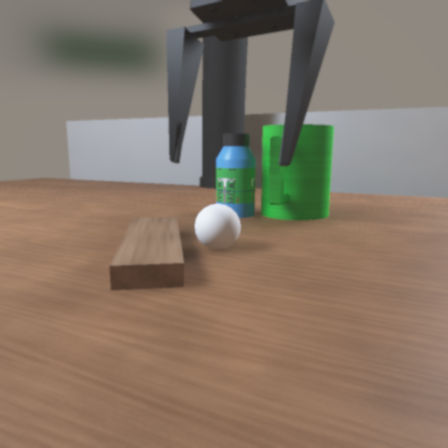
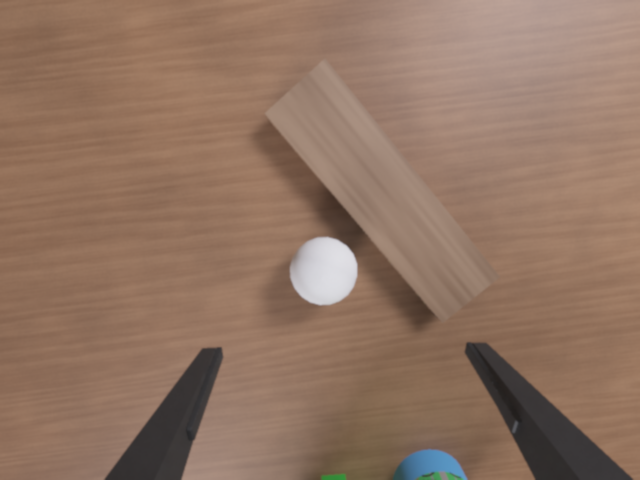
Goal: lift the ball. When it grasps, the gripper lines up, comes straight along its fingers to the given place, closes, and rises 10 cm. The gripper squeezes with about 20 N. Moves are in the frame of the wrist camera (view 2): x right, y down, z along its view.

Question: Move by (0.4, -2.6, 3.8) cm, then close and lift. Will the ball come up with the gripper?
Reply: Yes.
